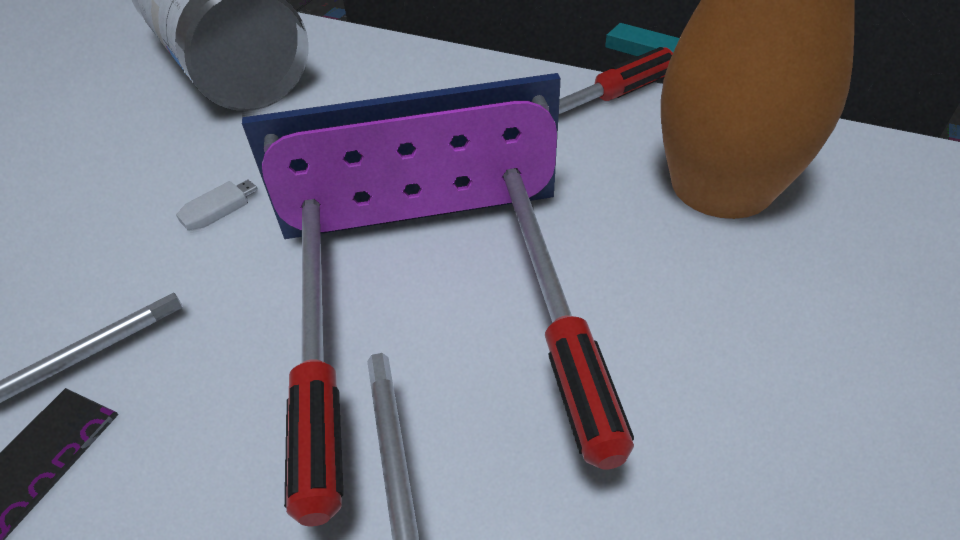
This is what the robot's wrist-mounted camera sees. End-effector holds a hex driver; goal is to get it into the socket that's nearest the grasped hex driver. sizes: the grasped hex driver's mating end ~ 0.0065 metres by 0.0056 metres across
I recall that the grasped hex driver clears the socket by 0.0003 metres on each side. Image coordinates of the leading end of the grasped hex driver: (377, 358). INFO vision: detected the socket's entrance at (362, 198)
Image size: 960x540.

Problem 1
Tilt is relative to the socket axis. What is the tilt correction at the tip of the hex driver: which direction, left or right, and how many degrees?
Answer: Right, 3°

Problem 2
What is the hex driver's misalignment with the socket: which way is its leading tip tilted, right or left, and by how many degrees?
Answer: Left, 3 degrees

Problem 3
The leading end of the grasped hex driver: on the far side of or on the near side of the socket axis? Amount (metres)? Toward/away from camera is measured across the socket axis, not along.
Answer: 0.0010 m to the far side

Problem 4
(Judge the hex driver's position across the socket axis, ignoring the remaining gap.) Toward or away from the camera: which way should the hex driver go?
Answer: Toward the camera

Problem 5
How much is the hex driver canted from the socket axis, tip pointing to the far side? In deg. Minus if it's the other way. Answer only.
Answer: 0

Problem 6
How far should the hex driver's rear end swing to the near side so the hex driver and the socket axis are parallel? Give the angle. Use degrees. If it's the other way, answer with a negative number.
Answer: 0

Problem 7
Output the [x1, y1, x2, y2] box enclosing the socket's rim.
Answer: [353, 191, 371, 205]

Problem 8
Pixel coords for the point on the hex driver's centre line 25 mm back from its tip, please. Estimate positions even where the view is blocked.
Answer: (388, 430)

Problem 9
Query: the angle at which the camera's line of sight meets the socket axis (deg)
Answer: 40

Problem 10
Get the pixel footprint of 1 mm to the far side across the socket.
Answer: 2.0

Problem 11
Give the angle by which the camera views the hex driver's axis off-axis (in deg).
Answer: 54

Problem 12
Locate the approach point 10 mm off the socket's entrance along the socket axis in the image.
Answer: (363, 215)

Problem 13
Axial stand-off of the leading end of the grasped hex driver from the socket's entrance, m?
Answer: 0.0745 m

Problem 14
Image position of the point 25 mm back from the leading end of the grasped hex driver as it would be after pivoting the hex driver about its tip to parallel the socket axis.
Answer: (384, 430)

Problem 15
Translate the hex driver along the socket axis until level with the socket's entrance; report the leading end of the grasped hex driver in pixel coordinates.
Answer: (362, 200)
